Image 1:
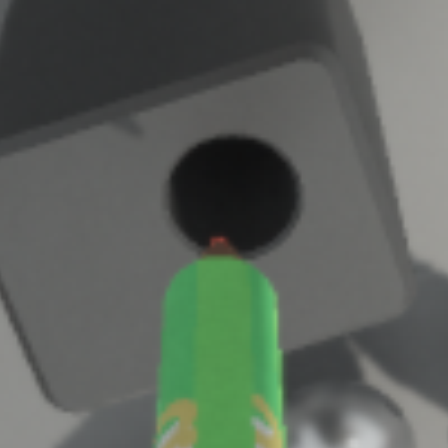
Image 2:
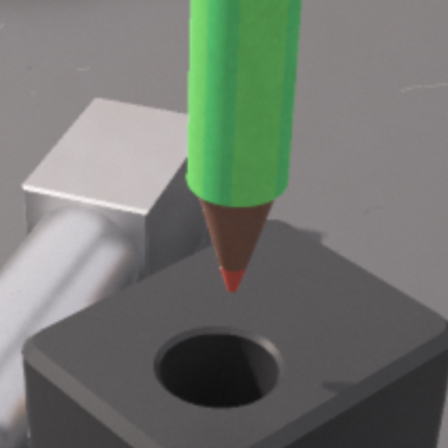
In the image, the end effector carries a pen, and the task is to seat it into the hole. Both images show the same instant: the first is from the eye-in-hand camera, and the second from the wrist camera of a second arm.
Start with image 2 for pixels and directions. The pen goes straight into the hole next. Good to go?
Yes. It's lined up and straight, so push it straight in.
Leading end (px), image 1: [220, 241]
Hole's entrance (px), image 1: [231, 197]
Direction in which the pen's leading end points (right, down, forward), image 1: [0.01, -0.35, 0.94]
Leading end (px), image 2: [232, 289]
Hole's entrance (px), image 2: [219, 365]
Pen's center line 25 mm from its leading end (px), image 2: [244, 42]
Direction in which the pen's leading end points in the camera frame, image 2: [0.02, 0.74, 0.67]
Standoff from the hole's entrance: 9 mm
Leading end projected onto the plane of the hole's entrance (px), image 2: [228, 363]
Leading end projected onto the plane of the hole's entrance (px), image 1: [220, 198]
